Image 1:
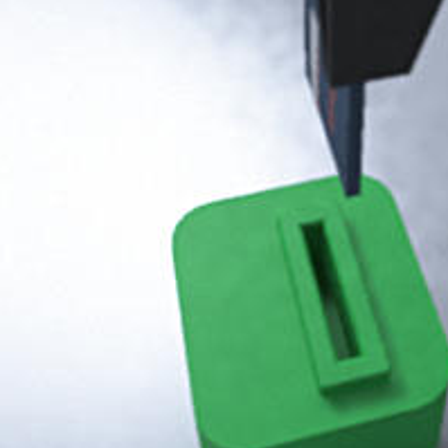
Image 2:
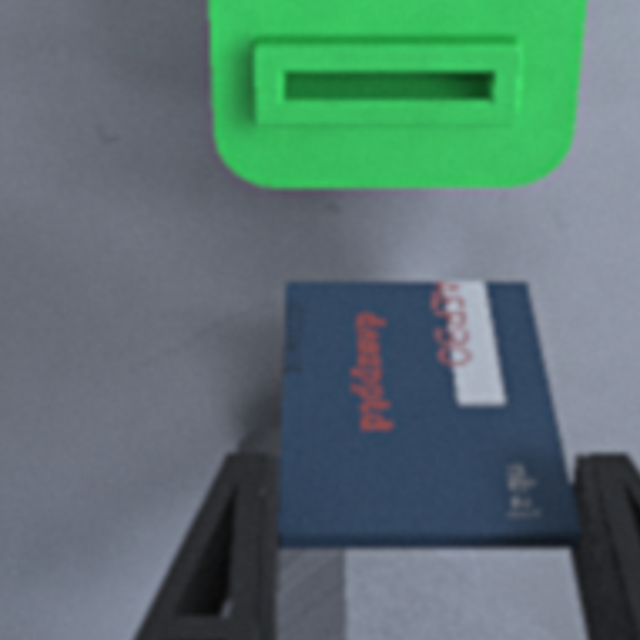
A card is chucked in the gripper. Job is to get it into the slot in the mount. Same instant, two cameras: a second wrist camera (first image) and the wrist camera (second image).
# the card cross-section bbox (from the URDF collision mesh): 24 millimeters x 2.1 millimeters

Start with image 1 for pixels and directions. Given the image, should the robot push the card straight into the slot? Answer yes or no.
Yes. It's lined up and straight, so guide it straight in.
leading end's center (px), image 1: [331, 130]
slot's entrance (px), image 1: [330, 286]
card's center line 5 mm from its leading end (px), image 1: [331, 107]
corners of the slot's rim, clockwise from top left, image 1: [301, 226], [323, 221], [362, 354], [338, 360]
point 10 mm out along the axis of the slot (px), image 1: [330, 252]
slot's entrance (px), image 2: [386, 88]
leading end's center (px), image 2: [406, 288]
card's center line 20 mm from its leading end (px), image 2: [419, 433]
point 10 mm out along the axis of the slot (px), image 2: [390, 130]
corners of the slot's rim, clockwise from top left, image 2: [282, 74], [491, 74], [489, 102], [283, 102]
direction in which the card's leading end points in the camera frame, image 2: [0.00, -0.45, 0.89]
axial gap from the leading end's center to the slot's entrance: 40.3 mm
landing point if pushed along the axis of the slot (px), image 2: [387, 87]
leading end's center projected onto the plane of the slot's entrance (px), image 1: [329, 286]

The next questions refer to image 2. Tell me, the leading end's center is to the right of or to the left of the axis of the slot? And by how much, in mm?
0.1 mm right
